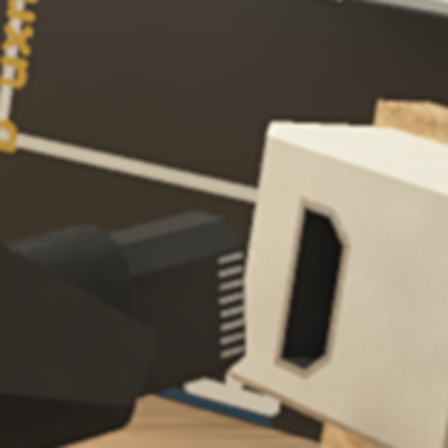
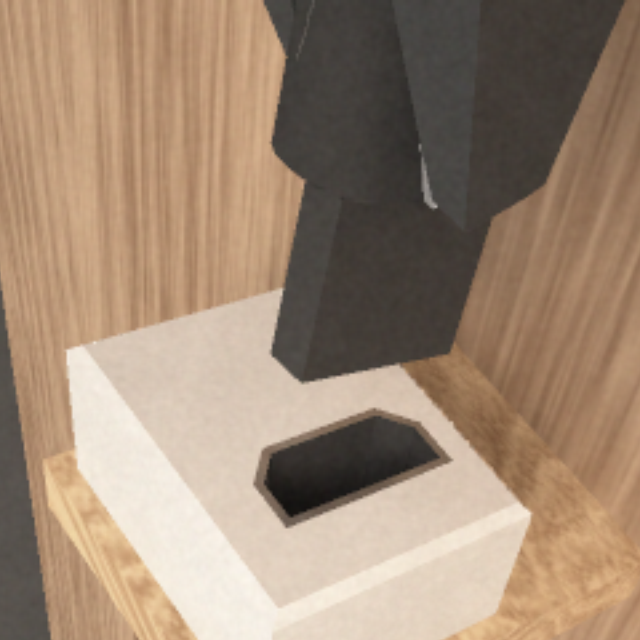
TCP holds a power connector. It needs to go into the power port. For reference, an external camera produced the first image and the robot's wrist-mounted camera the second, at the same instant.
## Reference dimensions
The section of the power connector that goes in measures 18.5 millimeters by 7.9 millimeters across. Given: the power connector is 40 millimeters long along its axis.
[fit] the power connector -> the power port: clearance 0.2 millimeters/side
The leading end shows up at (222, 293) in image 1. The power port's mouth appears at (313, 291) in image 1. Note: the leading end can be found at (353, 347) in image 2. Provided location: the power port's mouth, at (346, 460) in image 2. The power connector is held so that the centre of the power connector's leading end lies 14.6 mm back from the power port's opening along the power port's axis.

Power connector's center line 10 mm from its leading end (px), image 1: (157, 312)
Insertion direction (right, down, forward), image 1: [0.88, 0.02, 0.48]
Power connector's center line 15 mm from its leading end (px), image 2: (390, 200)
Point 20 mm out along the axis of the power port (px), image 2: (370, 312)
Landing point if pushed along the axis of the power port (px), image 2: (337, 450)
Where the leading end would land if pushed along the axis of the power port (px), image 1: (322, 294)

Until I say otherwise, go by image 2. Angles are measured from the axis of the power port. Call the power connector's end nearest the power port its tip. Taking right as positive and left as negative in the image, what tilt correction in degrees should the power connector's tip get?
4.4°

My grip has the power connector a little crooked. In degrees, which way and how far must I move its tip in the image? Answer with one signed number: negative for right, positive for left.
-4.4°

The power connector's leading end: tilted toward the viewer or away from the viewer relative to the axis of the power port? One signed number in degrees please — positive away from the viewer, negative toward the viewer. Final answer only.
-12.1

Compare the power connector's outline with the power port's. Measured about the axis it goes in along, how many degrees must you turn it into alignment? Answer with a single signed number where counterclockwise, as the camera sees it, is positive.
-2.8 degrees

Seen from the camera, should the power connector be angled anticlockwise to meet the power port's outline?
No

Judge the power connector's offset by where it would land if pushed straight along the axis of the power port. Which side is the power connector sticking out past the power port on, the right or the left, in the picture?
left

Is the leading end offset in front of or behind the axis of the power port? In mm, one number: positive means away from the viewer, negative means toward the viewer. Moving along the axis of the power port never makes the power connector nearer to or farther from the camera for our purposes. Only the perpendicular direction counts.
1.1

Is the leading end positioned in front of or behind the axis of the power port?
Behind

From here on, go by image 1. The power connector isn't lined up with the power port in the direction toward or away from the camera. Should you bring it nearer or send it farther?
Farther

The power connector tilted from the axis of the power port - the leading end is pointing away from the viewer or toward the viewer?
Away

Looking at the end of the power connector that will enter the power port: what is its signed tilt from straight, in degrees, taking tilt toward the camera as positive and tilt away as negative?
-3.5°
